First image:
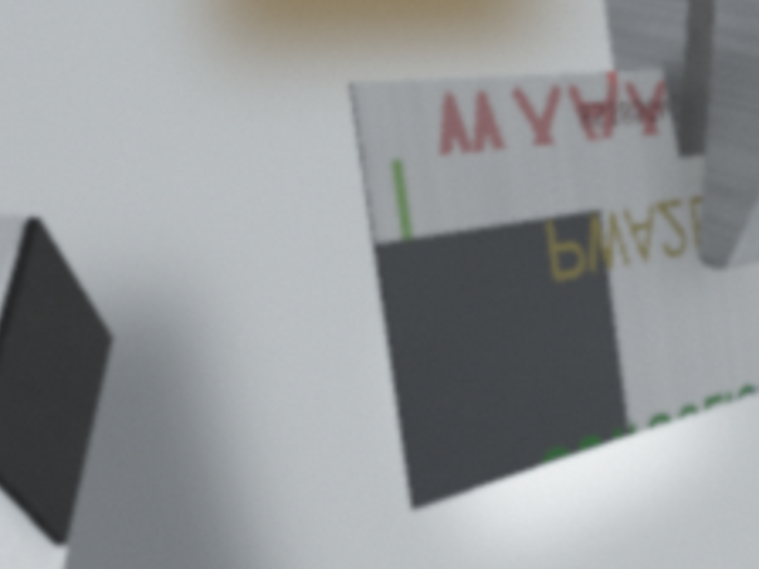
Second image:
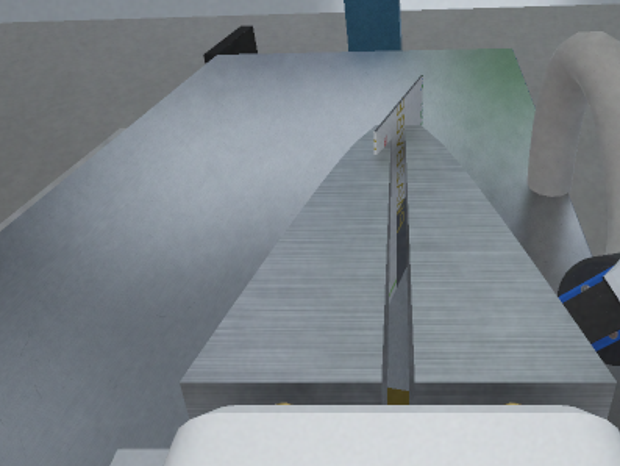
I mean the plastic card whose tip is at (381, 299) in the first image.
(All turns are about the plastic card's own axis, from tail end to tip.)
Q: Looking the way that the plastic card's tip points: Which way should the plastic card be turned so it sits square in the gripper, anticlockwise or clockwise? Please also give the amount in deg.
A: 19° anticlockwise
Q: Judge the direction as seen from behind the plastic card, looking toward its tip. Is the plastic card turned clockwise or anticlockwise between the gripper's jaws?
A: Clockwise
